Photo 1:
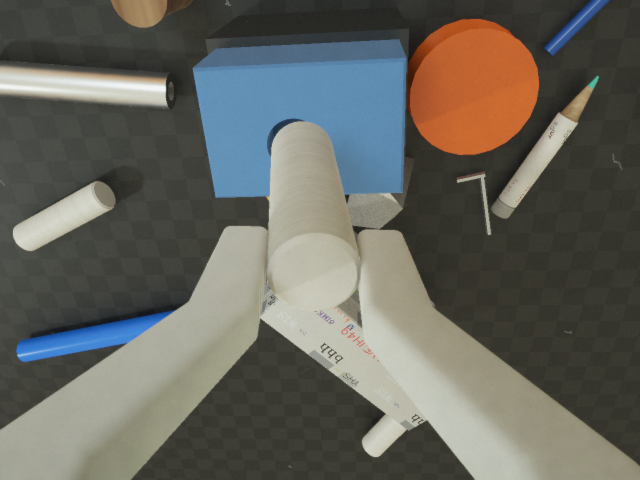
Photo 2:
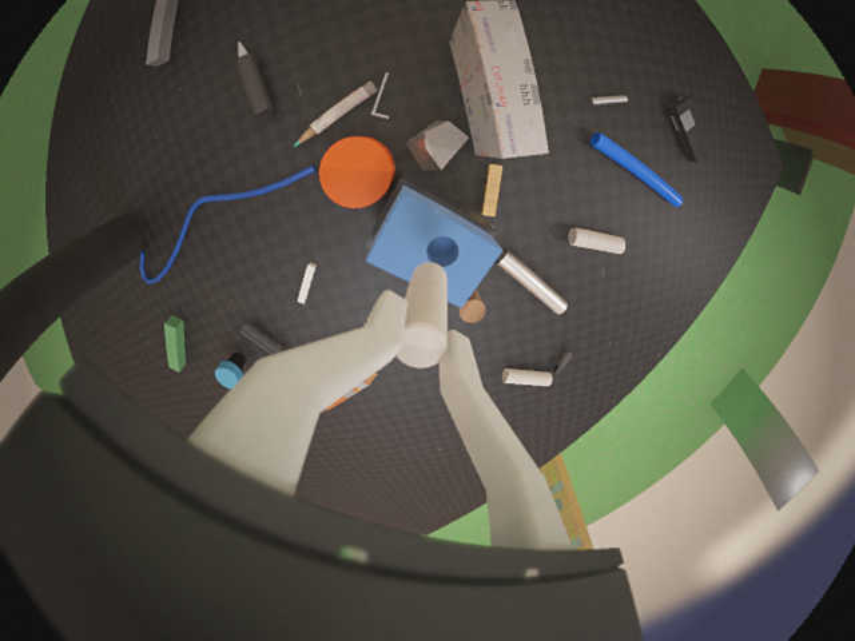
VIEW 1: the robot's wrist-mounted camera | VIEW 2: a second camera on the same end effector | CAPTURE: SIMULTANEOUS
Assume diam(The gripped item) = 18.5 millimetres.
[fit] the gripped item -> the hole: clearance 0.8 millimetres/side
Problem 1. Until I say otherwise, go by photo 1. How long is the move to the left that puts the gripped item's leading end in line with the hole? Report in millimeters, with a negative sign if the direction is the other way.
2.7
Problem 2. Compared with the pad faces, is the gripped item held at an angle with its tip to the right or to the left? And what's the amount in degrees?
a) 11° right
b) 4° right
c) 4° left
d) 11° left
c
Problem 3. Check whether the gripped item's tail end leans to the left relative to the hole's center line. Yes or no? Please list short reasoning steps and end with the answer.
Tip at [302, 149]
50 mm back along its center line: [310, 233]
If it were straight, that would be at [281, 231]
The difference has a component of 28.0 px to the right
At about 4.54 px/mm, that's 28.0 / 4.54 = 6.2 mm
Its tail end leans asin(6.2 / 50) = 7° that way, so its tip points to the left
Answer: no
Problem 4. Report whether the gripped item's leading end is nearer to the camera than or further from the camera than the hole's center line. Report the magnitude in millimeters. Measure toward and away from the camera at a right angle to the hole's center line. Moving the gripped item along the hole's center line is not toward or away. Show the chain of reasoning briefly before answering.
Photo 1: tip at [302, 149], hole at [294, 145]
Photo 2: tip at [429, 278], hole at [442, 252]
Let g be the gap along the axis, d the offset away from photo 1's camera, and s the offset to the right in photo 1
s ≈ 2.7 mm
In photo 1 it looks 0.5 mm out along the axis: 0.36 g + 0.93 d - 0.02 s = 0.5
In photo 2 it looks 11.7 mm out along the axis: 0.35 g - 0.4 d - 0.85 s = 11.7
Solving: g = 28.2 mm, d = -10.3 mm
Answer: nearer, 10.3 mm
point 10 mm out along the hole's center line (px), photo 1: [291, 156]
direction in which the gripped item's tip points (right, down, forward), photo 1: [-0.07, -0.52, 0.85]
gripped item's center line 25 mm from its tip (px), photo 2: [426, 297]
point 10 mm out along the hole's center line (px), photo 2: [444, 257]
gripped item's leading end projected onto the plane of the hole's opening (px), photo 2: [427, 259]
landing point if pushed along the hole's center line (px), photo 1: [309, 120]
